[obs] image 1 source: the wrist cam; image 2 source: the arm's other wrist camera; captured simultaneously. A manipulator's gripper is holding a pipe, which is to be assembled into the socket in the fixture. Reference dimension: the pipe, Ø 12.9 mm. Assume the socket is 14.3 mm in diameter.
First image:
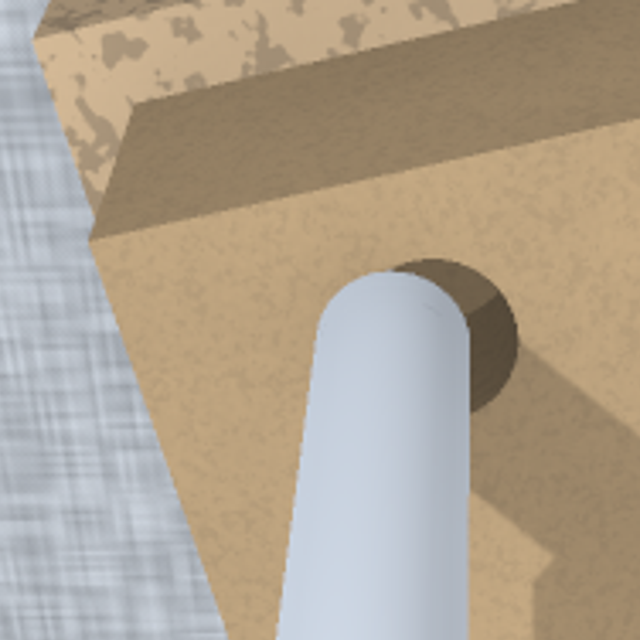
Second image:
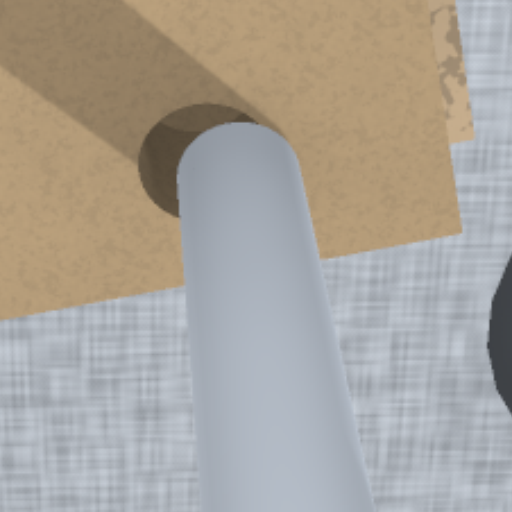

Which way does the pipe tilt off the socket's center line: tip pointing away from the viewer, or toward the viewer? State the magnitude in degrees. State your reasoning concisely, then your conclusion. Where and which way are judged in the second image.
Tip at (238, 176)
30 mm back along its center line: (264, 354)
If it were straight, that would be at (264, 354)
The difference has a component of 0.0 px toward the viewer
At about 9.63 px/mm, that's 0.0 / 9.63 = 0.0 mm
Its rear end leans asin(0.0 / 30) = 0° that way
Final answer: 0°
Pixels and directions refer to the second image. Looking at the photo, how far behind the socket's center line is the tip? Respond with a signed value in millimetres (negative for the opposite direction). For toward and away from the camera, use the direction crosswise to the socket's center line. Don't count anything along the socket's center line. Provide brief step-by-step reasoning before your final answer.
The second image: tip at (238, 176), socket at (206, 164)
The first image: tip at (393, 346), socket at (433, 342)
Let g be the gap along the axis, d the offset away from the second image's camera, and s the offset to the right in the second image
s ≈ 3.2 mm
In the second image it looks 1.7 mm out along the axis: 0.5 g + 0.87 d - 0.02 s = 1.7
In the first image it looks 0.5 mm out along the axis: 0.42 g - 0.89 d + 0.17 s = 0.5
Solving: g = 1.9 mm, d = 0.9 mm
Final answer: 0.9
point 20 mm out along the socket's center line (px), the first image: (429, 458)
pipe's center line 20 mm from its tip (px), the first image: (385, 464)
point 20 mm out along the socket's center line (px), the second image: (217, 271)
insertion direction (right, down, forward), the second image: [-0.03, -0.37, 0.93]
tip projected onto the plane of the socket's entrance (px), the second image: (237, 167)
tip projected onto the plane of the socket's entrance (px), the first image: (394, 337)
